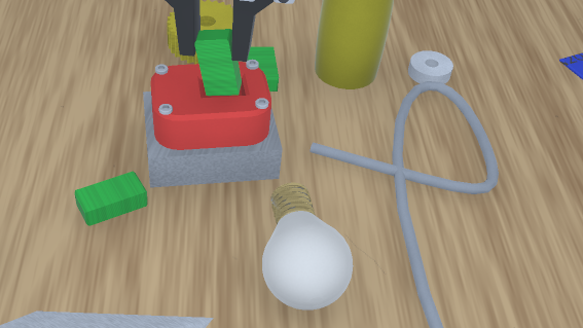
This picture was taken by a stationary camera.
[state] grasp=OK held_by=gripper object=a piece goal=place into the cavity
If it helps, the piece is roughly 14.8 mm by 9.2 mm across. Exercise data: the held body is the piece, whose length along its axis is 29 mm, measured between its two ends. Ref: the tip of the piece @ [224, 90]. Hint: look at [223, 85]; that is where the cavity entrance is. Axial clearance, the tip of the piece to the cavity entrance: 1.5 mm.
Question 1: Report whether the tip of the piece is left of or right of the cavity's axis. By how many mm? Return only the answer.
right, 0.6 mm
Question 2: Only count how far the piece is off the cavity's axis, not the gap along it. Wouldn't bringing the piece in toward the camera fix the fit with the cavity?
No
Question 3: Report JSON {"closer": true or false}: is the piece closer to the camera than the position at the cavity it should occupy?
{"closer": true}
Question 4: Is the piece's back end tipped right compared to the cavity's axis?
no
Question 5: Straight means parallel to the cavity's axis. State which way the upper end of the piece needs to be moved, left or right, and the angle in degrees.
Right, 11 degrees
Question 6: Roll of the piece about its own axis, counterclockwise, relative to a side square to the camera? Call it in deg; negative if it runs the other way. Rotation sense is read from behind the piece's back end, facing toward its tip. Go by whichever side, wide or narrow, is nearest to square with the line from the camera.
-17
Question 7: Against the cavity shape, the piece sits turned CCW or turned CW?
CW
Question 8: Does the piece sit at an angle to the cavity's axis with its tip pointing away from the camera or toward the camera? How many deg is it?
0°
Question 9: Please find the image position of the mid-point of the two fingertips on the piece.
[215, 49]
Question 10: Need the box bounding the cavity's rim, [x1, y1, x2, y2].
[200, 75, 246, 95]
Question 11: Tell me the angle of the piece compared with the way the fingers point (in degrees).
11°
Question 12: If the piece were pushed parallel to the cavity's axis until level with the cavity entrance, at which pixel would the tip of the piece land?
[224, 92]
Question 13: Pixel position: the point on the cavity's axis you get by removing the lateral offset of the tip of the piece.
[223, 82]
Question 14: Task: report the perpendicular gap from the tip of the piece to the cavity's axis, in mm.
5.5 mm
